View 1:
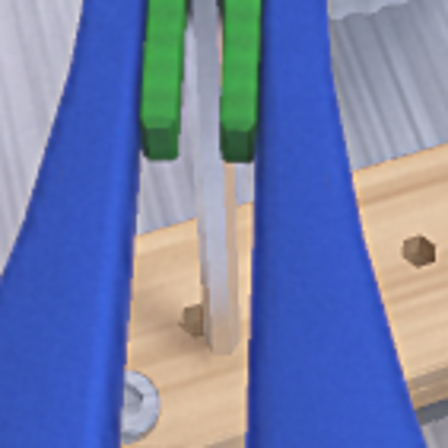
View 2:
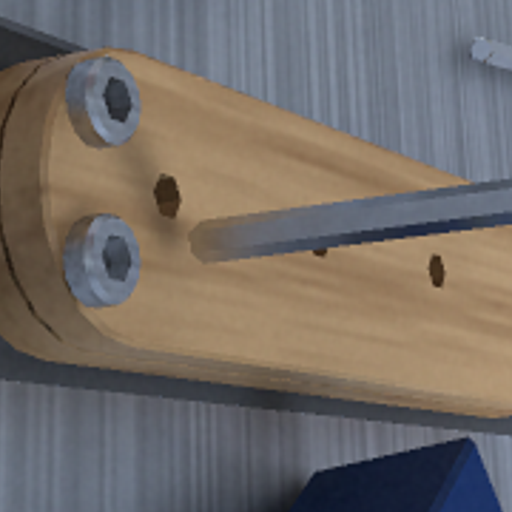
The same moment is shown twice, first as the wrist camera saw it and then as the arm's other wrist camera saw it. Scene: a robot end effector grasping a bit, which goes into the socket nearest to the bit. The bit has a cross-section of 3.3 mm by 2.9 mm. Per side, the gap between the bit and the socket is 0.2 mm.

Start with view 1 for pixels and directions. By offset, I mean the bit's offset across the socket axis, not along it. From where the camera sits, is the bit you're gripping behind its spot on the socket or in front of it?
In front
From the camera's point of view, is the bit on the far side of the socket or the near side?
The near side
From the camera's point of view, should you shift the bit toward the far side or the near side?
The far side
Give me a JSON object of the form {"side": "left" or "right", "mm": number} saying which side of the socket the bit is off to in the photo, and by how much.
{"side": "right", "mm": 2}
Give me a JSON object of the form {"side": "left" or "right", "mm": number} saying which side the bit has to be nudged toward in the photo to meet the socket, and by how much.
{"side": "left", "mm": 2}
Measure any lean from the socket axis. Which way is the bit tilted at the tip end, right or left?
Right
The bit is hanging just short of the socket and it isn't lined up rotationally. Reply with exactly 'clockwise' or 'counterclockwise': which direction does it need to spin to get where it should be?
counterclockwise
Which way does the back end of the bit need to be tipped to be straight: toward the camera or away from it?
The back end needs to be tipped away from the camera.
